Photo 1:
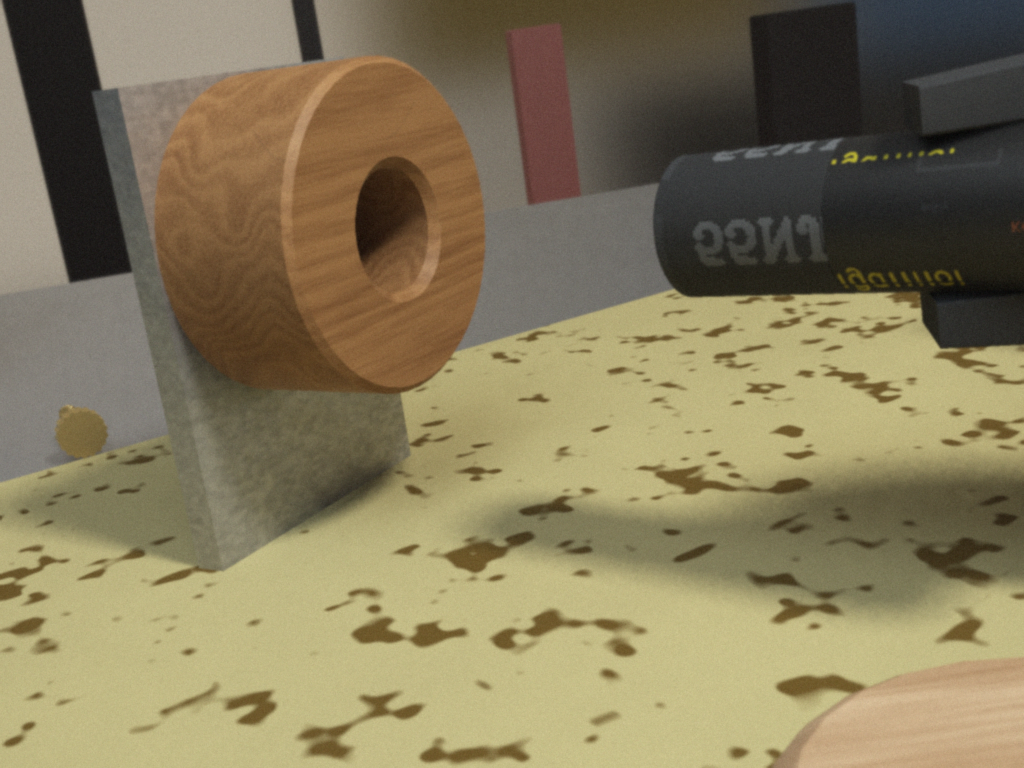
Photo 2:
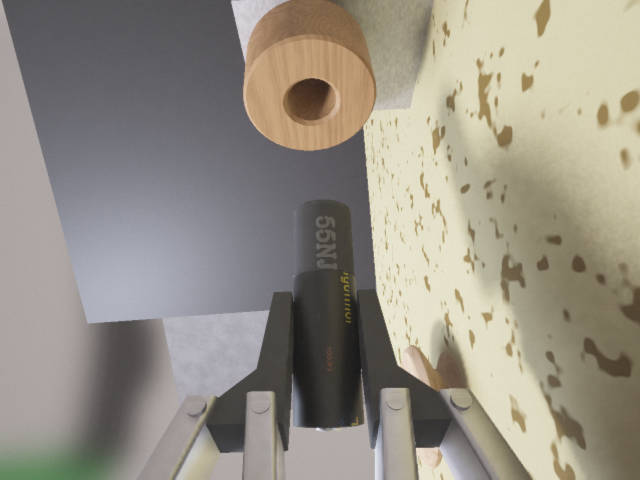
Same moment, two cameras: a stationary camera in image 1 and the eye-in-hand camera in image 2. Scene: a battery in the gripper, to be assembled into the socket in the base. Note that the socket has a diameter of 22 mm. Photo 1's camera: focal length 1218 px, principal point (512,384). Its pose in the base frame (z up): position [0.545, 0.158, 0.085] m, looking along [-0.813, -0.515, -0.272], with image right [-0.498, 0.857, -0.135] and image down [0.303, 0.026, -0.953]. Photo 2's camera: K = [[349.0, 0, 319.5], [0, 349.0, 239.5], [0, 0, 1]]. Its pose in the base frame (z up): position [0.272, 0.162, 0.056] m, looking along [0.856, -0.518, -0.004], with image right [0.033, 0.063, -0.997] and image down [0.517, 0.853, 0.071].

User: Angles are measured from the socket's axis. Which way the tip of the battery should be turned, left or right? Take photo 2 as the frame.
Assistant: It should be turned to the left.
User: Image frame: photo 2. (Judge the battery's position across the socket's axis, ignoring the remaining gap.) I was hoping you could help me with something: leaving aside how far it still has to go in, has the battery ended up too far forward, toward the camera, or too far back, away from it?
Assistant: back
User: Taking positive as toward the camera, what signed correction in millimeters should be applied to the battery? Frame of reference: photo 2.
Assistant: +4.9 mm
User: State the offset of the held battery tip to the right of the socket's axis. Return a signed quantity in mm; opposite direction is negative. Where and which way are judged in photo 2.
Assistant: 0.7
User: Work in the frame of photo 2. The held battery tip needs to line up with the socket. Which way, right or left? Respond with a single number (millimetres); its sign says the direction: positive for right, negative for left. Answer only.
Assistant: -0.7
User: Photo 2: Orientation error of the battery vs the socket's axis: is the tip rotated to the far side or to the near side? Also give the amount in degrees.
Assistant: near side, 7.6°
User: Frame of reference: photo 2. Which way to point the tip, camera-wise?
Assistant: Away from the camera.
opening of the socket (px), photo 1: (400,229)
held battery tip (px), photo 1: (689,226)
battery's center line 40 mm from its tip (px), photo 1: (960,209)
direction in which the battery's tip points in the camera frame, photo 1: [-0.78, -0.02, 0.63]
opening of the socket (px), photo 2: (311,103)
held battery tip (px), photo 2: (322,212)
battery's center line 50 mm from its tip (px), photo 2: (326,353)
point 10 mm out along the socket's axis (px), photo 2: (313,118)
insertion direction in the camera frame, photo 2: [-0.06, -0.85, 0.52]
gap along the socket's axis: 56.3 mm
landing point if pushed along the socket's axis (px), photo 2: (314,112)
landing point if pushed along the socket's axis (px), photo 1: (384,240)
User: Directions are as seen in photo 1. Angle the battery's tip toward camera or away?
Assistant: toward
